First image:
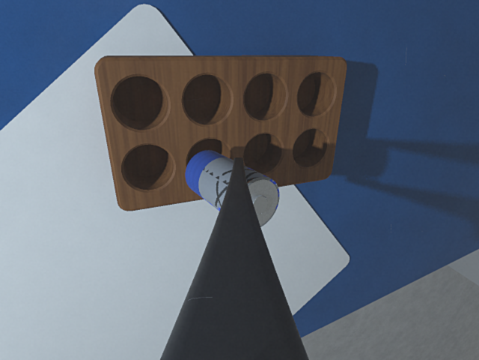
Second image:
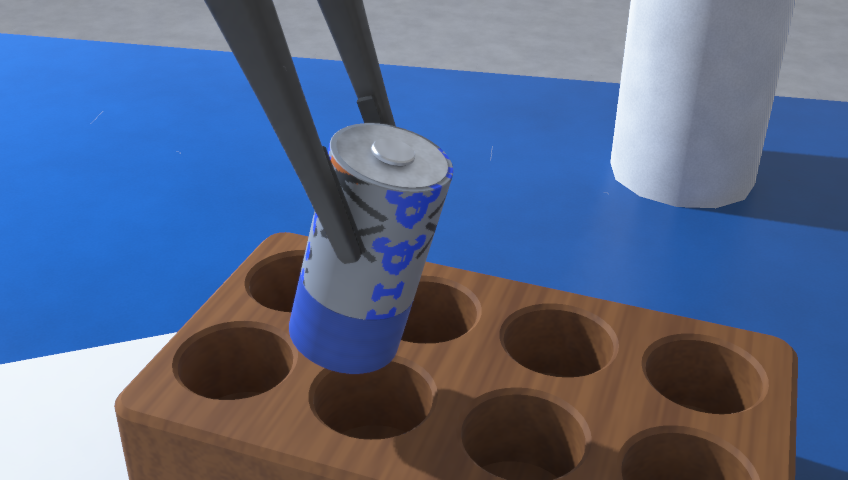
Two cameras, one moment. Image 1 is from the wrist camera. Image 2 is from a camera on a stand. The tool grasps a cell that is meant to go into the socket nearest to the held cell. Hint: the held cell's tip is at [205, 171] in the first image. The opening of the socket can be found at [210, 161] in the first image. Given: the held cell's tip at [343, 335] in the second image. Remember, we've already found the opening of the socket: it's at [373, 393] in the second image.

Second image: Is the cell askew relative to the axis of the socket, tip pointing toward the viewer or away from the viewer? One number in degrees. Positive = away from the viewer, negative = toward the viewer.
4
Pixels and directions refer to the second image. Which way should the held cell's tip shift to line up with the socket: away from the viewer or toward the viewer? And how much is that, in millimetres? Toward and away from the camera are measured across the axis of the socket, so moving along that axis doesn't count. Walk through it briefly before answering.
The second image: tip at [343, 335], socket at [373, 393]
The first image: tip at [205, 171], socket at [210, 161]
Let g be the gap along the axis, d the offset away from the second image's camera, and s the offset to the right in the second image
s ≈ -6.7 mm
In the second image it looks 13.5 mm out along the axis: 0.75 g + 0.66 d + 0.01 s = 13.5
In the first image it looks 3.1 mm out along the axis: 0.42 g - 0.89 d + 0.19 s = 3.1
Solving: g = 15.8 mm, d = 2.6 mm
=> 2.6 mm toward
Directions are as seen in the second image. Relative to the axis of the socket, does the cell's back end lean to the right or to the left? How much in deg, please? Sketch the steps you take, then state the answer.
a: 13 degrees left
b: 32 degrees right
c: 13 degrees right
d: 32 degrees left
Tip at [343, 335]
50 mm back along its center line: [392, 154]
If it were straight, that would be at [338, 142]
The difference has a component of 53.9 px to the right
At about 4.89 px/mm, that's 53.9 / 4.89 = 11.0 mm
Its back end leans asin(11.0 / 50) = 13° that way, so its tip points to the left
=> c
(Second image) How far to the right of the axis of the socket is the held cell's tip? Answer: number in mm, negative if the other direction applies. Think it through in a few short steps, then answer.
Tip at [343, 335], socket at [373, 393]
Gap along the axis ≈ 15.8 mm
Pushed straight in, it lands at [345, 387]
Its miss has a component of 27.8 px to the left
Scale that way ≈ 4.15 px/mm
Offset = 27.8 / 4.15 = 6.7 mm
=> -6.7
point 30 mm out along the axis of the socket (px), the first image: [225, 179]
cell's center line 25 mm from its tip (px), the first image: [228, 186]
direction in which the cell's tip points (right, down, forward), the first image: [-0.56, -0.31, 0.77]
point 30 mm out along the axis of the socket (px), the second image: [372, 291]
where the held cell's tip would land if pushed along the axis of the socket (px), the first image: [199, 162]
